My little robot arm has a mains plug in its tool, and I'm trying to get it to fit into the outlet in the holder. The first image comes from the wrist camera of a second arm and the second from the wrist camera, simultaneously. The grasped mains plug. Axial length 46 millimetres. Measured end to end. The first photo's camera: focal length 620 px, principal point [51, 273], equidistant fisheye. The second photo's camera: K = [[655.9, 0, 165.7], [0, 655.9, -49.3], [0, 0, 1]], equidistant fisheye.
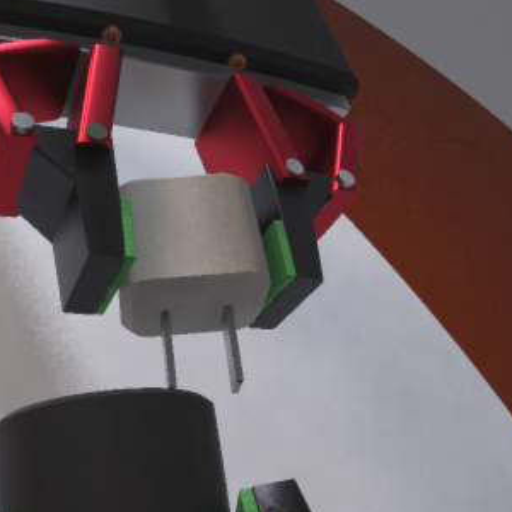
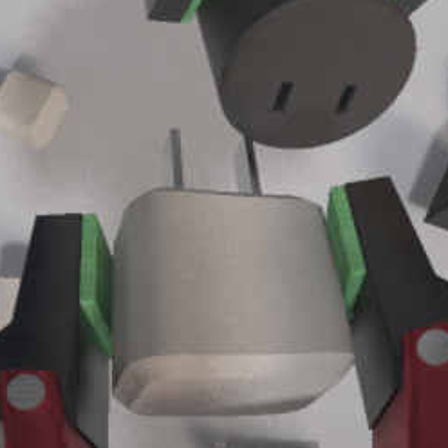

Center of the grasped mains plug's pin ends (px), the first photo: [205, 391]
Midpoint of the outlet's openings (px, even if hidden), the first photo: [104, 424]
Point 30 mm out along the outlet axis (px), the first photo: [87, 273]
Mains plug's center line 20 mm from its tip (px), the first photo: [193, 299]
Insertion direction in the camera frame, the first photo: [0.08, 0.89, -0.45]
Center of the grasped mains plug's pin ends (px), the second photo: [206, 142]
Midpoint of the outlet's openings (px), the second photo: [314, 99]
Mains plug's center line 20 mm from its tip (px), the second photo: [217, 241]
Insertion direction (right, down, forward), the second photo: [-0.12, -0.49, 0.86]
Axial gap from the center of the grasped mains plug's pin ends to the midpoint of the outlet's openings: 5 mm
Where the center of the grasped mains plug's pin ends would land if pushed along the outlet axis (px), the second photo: [202, 121]
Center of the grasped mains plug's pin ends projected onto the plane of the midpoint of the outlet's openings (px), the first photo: [209, 418]
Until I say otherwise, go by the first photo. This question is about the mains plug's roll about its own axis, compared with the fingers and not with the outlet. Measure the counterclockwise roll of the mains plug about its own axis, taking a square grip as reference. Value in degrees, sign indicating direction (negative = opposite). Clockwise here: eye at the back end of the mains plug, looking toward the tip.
-18.9
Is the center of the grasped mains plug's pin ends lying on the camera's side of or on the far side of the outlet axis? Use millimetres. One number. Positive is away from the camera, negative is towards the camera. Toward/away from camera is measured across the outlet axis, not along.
8
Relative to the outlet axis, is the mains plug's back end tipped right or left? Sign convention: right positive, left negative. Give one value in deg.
3.0
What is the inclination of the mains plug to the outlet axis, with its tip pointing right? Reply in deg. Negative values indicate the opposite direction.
-3.0
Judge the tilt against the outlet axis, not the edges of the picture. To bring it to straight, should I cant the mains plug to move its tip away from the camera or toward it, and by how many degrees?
Tip away from the camera, 5.6°
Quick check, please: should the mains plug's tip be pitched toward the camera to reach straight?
No
